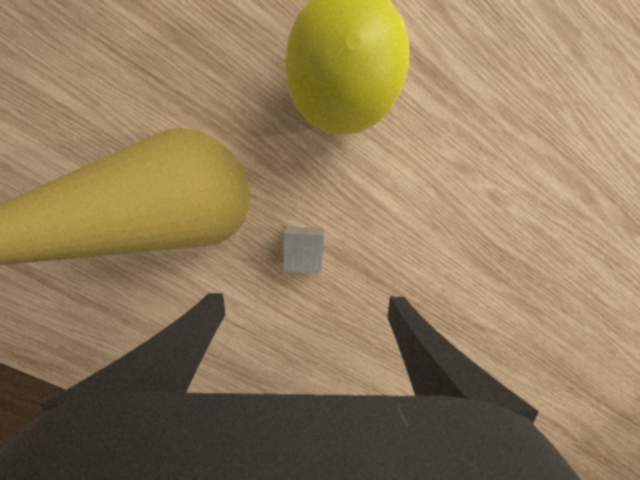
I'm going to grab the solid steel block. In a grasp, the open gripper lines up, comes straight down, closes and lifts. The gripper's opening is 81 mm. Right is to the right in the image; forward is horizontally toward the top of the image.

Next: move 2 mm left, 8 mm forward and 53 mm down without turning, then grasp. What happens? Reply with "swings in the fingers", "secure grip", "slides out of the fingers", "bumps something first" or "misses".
secure grip
